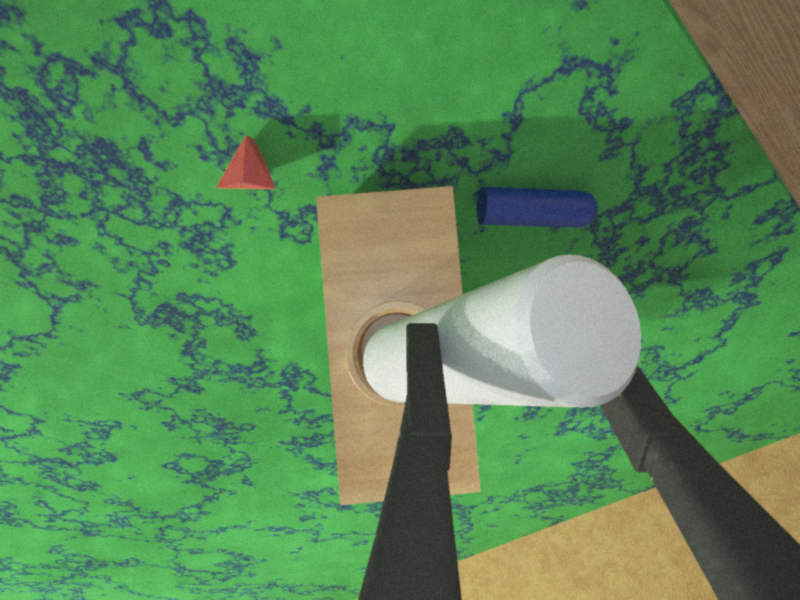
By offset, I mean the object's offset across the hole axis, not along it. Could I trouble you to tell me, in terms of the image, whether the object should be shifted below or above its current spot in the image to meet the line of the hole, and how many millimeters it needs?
Above, 2.6 mm
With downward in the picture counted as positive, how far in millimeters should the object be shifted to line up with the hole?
-2.6 mm
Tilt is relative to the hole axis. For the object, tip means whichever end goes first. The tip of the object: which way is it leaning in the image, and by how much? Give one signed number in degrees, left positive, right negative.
18°
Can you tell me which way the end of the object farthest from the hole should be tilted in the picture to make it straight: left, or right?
Left
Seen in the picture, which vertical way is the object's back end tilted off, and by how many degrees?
Up, 8°
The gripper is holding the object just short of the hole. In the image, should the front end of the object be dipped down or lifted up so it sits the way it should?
up
